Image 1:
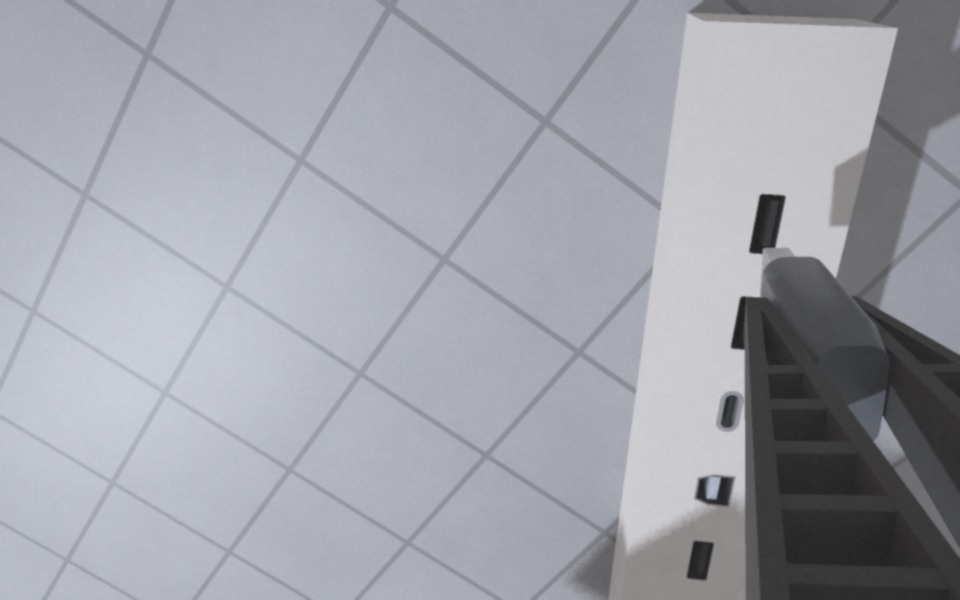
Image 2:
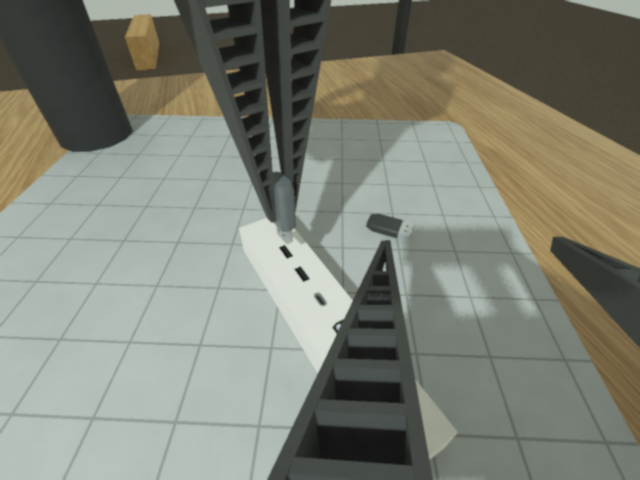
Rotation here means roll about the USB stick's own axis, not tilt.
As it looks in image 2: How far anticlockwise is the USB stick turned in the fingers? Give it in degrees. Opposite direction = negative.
0
